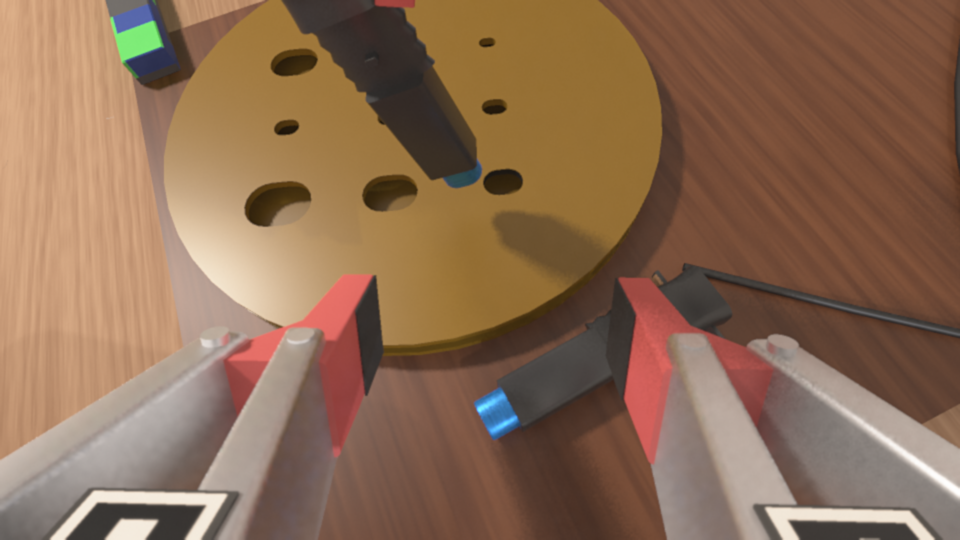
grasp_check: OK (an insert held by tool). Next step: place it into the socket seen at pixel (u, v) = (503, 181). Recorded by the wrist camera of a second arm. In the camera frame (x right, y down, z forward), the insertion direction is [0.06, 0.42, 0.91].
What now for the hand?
Tilt the insert's upper end 18 degrees right, pivoting on its tip. Twist it 2 degrees counterclockwise, as seen from its upper end. Move the insert 1.3 cm right and 0.9 cm away from the camera. Then push it straight in.

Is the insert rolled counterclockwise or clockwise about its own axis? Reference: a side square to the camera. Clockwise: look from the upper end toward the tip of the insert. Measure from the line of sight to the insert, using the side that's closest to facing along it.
Clockwise

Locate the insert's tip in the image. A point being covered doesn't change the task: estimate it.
(464, 175)

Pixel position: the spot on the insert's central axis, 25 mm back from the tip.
(428, 124)

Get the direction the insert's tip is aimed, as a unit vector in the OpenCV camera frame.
[0.37, 0.40, 0.84]

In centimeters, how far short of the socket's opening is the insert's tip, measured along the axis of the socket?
1.9 cm

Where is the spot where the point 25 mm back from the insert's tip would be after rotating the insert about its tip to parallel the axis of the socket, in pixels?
(456, 120)

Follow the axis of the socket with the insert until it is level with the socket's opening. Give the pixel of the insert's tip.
(469, 206)

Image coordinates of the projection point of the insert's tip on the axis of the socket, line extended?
(502, 148)
